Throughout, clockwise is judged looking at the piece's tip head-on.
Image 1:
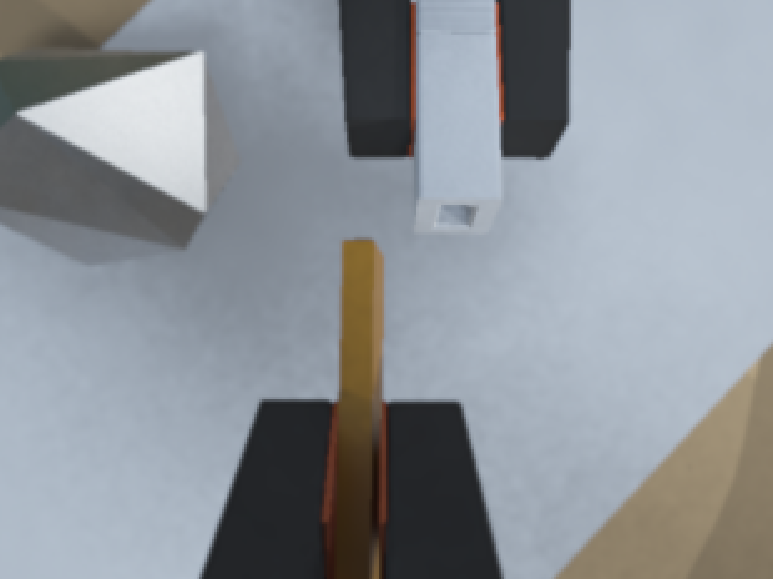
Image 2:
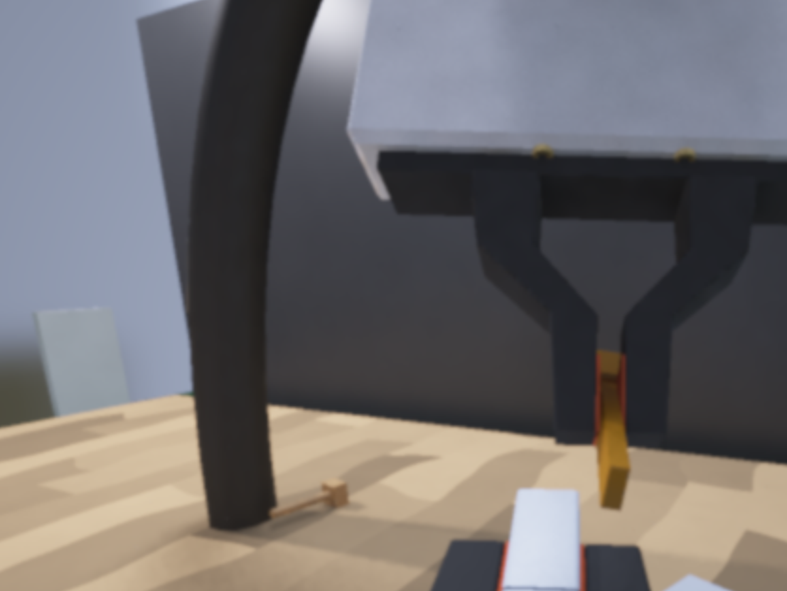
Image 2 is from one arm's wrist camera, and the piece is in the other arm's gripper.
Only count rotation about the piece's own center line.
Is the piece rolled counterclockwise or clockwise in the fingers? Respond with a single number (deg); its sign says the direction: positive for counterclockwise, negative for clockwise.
-7
